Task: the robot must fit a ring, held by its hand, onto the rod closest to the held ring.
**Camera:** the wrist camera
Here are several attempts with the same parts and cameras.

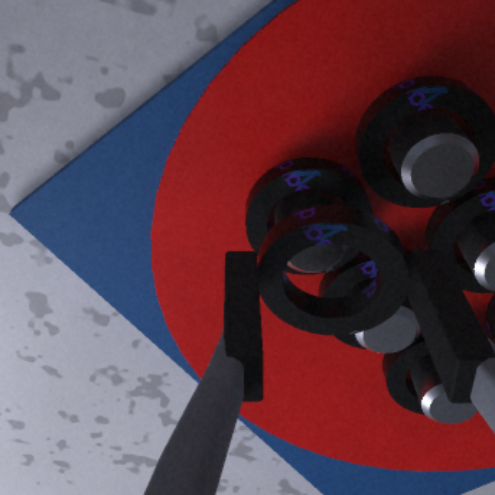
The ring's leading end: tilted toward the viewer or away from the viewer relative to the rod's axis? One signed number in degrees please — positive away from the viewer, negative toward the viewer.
-2

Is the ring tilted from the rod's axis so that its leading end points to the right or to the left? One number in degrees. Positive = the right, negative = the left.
7

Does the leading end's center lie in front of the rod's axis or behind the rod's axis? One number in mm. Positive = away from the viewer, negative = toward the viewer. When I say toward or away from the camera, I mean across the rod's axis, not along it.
-2.1
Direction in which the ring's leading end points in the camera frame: [0.16, -0.54, 0.83]

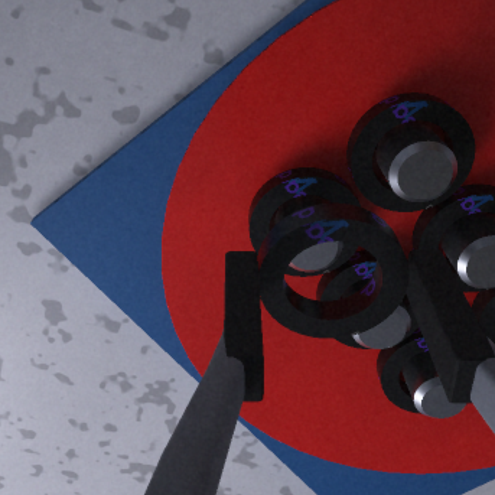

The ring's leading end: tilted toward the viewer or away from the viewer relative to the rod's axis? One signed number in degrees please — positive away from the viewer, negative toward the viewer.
-3

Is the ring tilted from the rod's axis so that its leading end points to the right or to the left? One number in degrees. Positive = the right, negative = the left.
2

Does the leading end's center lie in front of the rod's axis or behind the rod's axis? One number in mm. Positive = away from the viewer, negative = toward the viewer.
-10.6
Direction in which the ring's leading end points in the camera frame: [0.05, -0.47, 0.88]

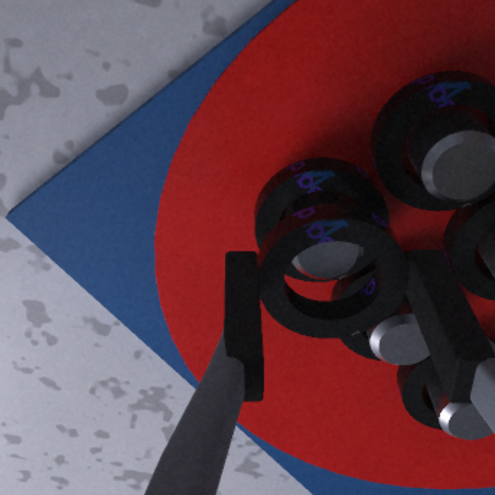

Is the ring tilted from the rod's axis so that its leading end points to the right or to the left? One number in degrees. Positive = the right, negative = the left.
0

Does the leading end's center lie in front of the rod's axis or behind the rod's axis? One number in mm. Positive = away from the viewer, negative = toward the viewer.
1.9
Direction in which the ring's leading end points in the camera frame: [0.05, -0.47, 0.88]

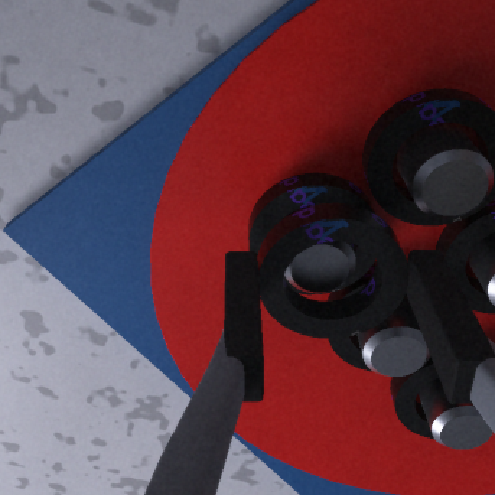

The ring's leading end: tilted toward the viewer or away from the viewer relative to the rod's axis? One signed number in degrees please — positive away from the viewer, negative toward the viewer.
0

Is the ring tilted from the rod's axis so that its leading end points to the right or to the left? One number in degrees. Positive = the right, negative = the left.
0

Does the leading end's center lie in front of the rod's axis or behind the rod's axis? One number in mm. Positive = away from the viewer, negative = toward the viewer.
-2.5
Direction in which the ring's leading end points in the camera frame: [0.05, -0.47, 0.88]

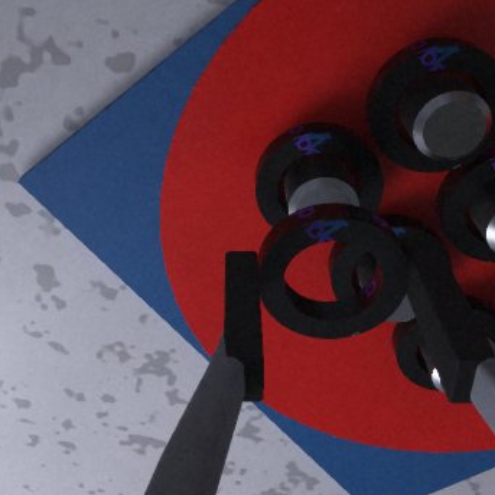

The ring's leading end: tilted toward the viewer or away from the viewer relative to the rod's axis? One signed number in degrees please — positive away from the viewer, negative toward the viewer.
0

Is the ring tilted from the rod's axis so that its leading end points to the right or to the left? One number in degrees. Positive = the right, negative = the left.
0

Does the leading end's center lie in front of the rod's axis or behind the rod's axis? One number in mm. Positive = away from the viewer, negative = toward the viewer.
7.1
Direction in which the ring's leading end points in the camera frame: [0.07, -0.47, 0.88]

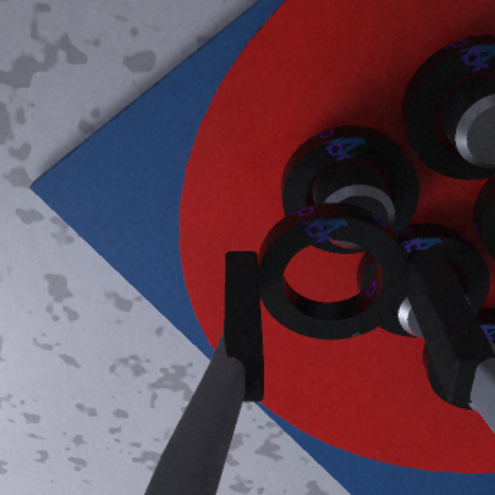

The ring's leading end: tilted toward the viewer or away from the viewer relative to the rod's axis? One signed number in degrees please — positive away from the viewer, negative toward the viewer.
1

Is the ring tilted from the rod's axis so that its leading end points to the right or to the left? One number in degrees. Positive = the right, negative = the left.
1

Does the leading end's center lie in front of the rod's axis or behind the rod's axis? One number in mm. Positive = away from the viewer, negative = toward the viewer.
8.2
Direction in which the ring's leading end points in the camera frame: [0.09, -0.45, 0.89]

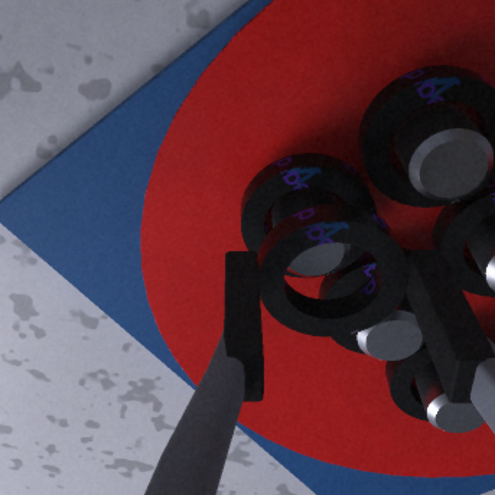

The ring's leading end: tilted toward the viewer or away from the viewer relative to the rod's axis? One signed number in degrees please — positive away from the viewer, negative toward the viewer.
0

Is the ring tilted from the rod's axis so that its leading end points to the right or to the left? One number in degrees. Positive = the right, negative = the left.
0

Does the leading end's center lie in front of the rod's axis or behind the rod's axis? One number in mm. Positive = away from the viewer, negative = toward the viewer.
4.4
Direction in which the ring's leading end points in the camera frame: [0.05, -0.51, 0.86]
